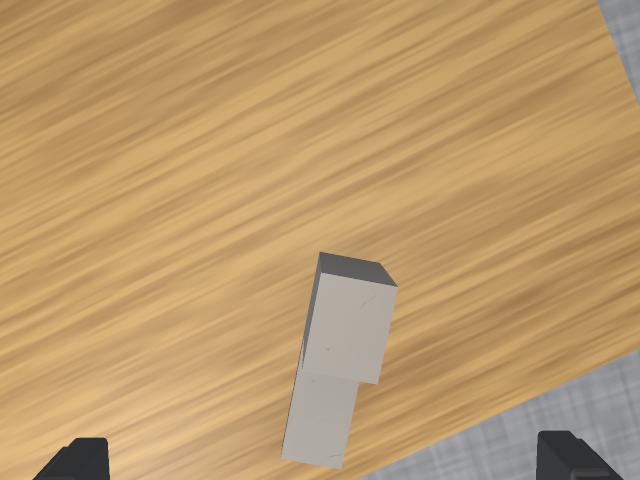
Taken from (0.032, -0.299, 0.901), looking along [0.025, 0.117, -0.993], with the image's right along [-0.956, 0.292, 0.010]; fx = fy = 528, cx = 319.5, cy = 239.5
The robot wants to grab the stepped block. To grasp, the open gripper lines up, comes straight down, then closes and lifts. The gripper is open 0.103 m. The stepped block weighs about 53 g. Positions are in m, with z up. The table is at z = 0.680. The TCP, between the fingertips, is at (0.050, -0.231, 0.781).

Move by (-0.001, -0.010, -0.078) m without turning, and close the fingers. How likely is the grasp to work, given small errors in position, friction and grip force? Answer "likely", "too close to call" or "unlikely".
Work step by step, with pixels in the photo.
Open fingertips: (182, 336) and (448, 333)
Their height above the table: 0.022 m
Way in: clear.
The fingers overlap it by 0.027 m from their tips.
Width at the pads: 0.026 m
Once gripped, the pads press on it head-on.
Weight: about 53 g
Center of mass: (339, 335), 0.001 m horizontally from the middle of where it's gripped
The pads can hold that.
Answer: likely

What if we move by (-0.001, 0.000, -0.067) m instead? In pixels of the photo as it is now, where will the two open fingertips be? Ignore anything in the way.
(184, 372) and (464, 368)

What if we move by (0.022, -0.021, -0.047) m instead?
(79, 354) and (395, 350)

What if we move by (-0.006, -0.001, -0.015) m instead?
(152, 434) and (533, 428)

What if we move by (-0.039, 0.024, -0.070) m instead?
(301, 400) and (573, 396)
